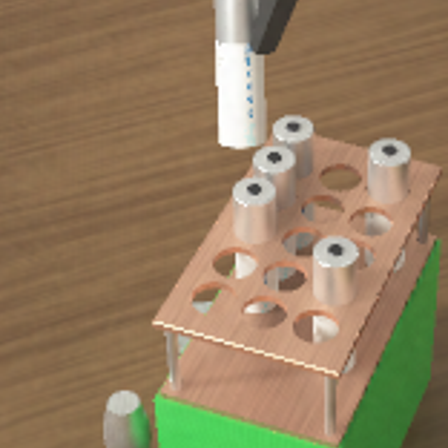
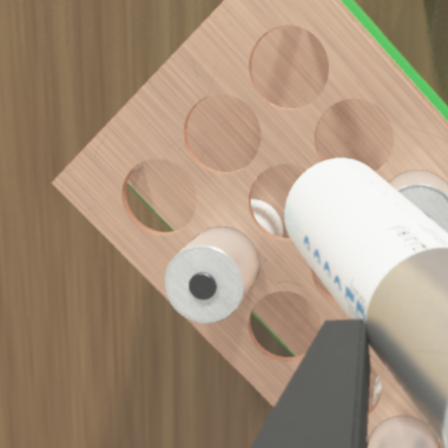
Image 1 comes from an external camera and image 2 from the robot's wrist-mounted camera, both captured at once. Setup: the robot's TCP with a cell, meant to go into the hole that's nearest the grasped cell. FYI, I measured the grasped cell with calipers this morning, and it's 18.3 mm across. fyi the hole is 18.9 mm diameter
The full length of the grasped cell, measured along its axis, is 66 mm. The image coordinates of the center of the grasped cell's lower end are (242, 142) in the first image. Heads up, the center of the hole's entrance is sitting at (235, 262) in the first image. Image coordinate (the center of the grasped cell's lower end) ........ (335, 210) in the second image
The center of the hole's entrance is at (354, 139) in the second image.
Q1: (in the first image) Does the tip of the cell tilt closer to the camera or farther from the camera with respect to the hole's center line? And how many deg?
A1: 25° closer
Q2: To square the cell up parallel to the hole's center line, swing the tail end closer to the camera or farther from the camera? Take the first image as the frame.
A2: Closer
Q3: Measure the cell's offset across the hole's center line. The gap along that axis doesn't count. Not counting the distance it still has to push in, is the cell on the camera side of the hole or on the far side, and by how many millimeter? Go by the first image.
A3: On the far side, 3 mm.
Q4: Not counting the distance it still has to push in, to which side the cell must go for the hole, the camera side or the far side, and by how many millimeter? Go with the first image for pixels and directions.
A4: To the camera side, 3 mm.
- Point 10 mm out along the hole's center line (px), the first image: (234, 245)
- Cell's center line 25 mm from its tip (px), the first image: (240, 79)
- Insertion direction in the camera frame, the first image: [-0.02, 0.72, 0.70]
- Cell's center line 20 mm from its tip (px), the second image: (376, 253)
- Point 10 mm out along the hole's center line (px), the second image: (351, 143)
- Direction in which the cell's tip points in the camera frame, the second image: [-0.30, -0.43, 0.85]
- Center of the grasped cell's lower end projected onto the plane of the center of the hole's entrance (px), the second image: (357, 164)
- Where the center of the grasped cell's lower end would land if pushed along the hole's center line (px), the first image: (247, 257)
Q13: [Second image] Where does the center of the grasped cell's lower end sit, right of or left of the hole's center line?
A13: Right
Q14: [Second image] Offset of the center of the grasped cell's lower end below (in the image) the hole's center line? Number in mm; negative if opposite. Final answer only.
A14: 6
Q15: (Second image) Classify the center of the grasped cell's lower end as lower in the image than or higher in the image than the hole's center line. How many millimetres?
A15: 6 mm lower
